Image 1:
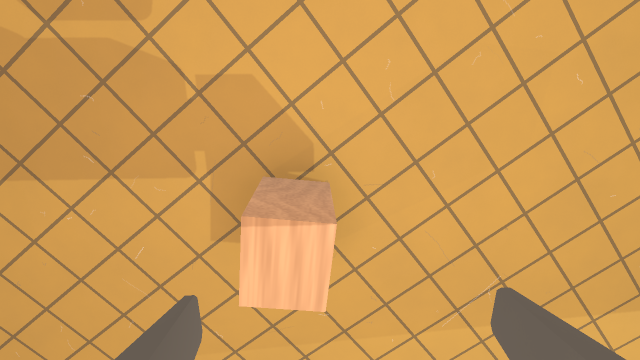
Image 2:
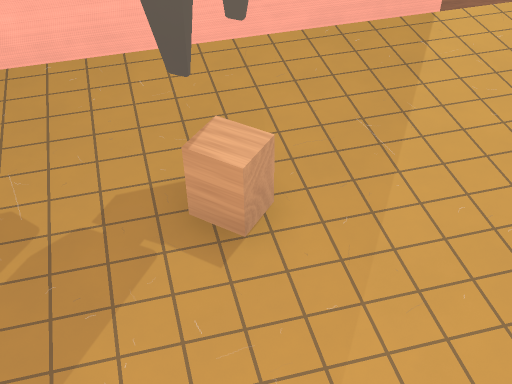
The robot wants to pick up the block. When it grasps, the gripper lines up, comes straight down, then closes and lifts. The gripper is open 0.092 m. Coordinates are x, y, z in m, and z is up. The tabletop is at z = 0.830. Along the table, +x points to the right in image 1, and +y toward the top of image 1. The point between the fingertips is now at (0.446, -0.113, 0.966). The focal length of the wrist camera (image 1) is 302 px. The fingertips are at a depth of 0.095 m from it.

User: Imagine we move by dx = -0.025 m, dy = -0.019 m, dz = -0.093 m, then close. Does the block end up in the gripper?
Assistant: Yes
